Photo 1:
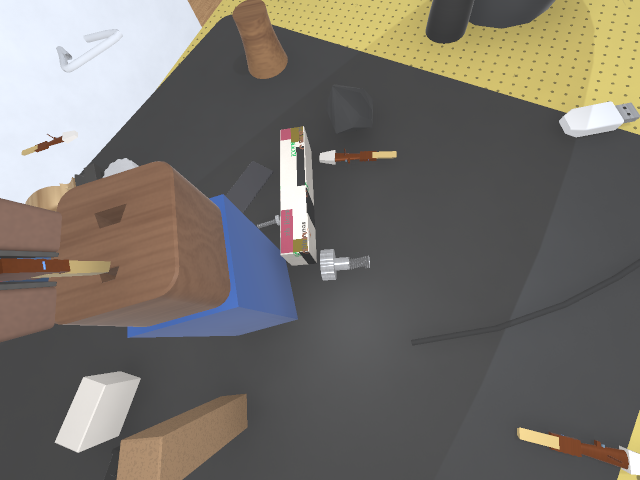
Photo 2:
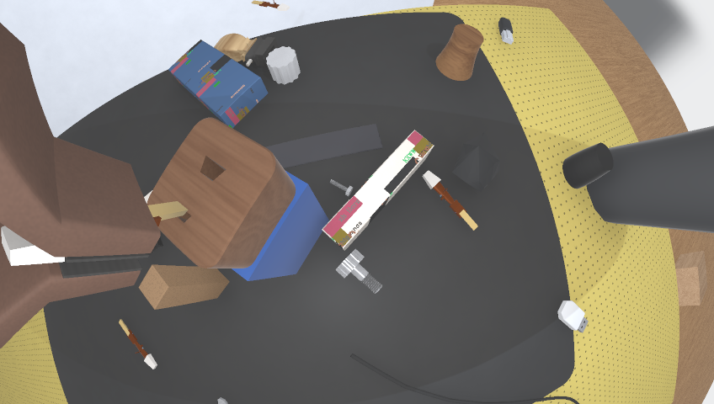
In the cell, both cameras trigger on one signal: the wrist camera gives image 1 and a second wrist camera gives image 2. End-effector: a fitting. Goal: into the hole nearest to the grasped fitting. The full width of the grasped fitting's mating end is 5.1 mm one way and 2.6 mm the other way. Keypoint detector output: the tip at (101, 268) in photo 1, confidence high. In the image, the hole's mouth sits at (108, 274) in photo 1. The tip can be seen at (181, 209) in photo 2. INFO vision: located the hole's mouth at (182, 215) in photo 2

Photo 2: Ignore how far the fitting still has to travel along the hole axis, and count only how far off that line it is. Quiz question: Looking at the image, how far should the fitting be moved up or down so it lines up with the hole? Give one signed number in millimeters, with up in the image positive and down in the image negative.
-1.7 mm

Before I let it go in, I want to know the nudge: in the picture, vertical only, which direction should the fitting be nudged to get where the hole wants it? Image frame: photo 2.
Down

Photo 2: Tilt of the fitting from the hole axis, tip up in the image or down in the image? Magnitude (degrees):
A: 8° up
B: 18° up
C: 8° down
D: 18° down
B

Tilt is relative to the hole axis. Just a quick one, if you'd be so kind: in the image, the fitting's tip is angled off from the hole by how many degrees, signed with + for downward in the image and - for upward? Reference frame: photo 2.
-18°

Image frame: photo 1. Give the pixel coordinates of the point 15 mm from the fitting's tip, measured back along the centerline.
(45, 269)

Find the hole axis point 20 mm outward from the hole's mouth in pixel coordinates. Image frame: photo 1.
(14, 253)

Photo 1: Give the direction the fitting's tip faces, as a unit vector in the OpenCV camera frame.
[-0.05, 0.09, 0.99]

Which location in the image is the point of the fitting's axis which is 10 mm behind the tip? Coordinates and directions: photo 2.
(160, 212)

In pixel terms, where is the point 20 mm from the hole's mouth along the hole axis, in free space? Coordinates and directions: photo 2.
(139, 199)

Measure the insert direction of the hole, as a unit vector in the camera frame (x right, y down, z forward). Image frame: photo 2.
[-0.01, 0.23, 0.97]

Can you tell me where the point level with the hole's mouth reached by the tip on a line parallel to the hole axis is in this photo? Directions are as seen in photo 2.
(183, 209)

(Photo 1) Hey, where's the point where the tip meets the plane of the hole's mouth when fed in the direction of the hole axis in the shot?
(106, 269)

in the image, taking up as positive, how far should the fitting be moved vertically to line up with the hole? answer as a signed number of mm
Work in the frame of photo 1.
-1.1 mm

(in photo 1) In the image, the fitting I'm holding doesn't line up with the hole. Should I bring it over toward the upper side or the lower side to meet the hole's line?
lower

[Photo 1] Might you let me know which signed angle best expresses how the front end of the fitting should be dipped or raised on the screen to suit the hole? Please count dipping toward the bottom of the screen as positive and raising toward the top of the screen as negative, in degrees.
+11°
